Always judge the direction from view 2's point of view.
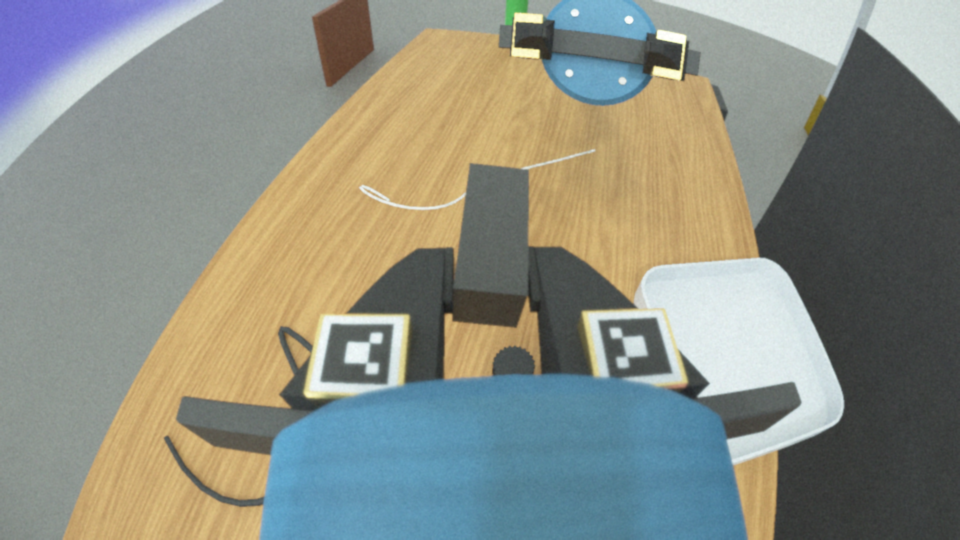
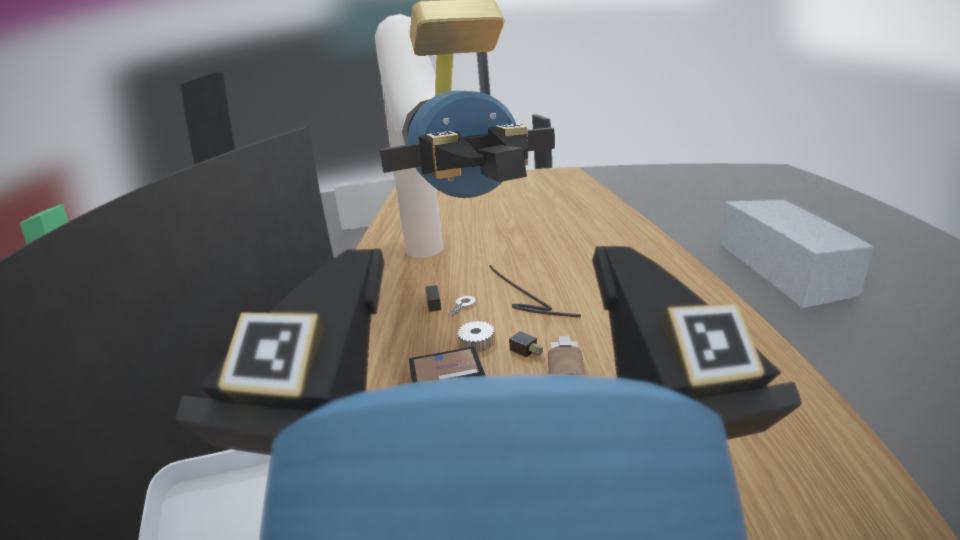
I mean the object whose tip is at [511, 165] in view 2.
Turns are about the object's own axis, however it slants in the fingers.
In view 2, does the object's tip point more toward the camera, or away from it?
Toward
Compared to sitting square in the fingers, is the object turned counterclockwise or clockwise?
Counterclockwise
